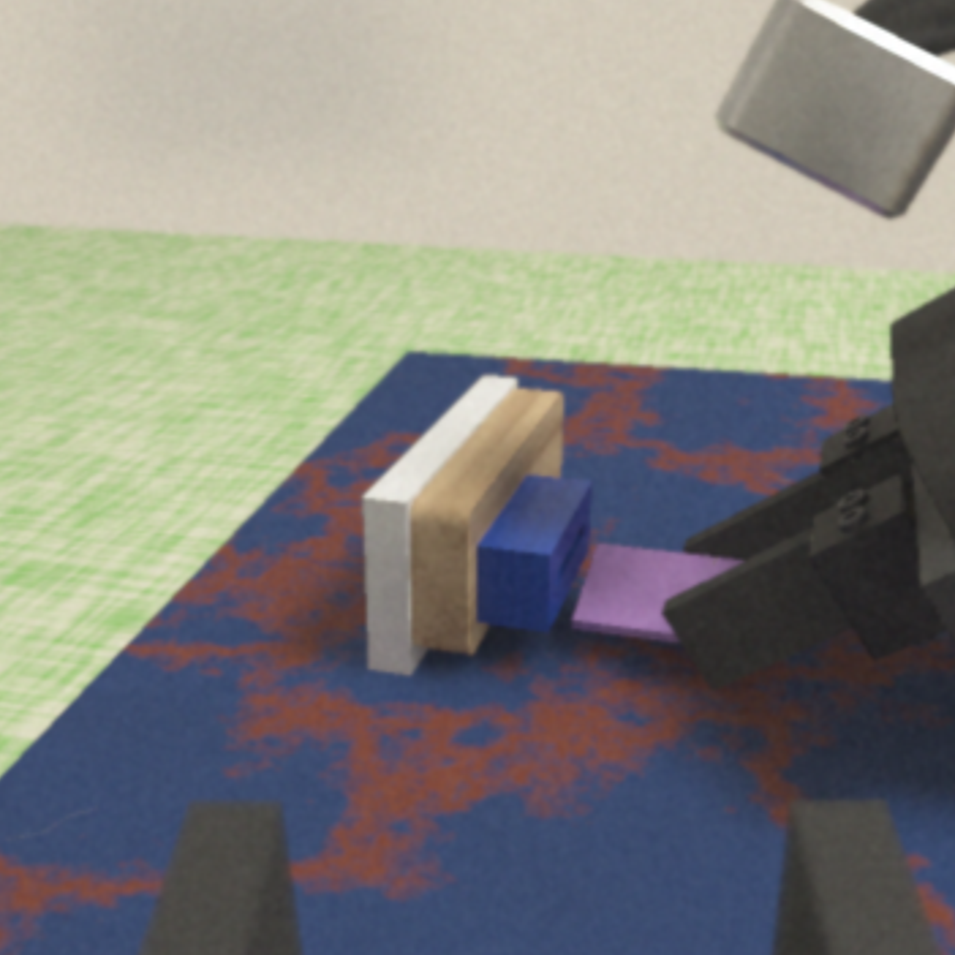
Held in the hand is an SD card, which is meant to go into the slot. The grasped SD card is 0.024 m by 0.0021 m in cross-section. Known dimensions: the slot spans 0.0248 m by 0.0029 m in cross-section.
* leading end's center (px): x=585, y=584
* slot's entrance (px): x=571, y=552
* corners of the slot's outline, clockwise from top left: x=584, y=521, x=584, y=534, x=556, y=585, x=557, y=572
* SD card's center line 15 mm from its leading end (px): x=660, y=593
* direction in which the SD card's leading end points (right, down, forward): [-0.96, -0.11, 0.25]
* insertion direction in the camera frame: [-0.96, -0.11, 0.25]
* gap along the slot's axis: 2.7 mm
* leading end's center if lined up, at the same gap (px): x=584, y=554
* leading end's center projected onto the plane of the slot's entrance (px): x=571, y=582
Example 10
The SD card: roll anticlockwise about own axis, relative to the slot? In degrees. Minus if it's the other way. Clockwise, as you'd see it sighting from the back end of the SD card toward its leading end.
14
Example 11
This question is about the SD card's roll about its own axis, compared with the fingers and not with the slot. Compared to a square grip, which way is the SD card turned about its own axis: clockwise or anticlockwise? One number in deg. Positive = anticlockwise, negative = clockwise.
14
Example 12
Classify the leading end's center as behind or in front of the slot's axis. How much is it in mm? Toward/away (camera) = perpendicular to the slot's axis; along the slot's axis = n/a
Can't tell exactly from this view: probably between 4.0 mm in front and 9.0 mm behind. A closer look or another angle would help.
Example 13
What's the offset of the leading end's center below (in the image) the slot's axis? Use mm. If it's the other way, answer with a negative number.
5.9
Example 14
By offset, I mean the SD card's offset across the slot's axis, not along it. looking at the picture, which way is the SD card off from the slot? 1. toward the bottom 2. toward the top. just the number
1
